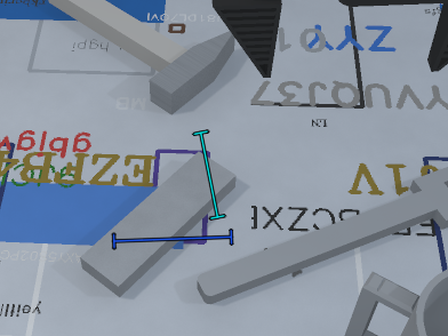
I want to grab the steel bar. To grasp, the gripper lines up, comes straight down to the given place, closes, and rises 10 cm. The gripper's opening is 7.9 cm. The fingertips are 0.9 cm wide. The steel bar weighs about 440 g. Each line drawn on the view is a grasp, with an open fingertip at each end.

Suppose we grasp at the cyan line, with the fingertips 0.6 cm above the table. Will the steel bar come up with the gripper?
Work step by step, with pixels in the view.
Open fingertips: (200, 132) and (217, 217)
Way in: clear.
The fingers overlap it by 0.8 cm from their tips.
They meet a corner or a slope.
That's too steep for friction to hold.
Answer: No
